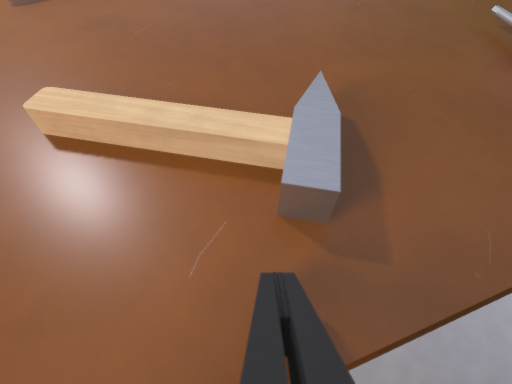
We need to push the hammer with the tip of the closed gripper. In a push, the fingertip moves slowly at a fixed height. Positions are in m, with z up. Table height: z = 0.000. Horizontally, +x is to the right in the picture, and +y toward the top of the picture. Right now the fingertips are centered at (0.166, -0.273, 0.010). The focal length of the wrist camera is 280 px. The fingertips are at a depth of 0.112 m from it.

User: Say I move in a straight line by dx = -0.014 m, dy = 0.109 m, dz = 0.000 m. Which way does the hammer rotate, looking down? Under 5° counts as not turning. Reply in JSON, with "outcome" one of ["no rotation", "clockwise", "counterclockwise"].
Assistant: {"outcome": "clockwise"}
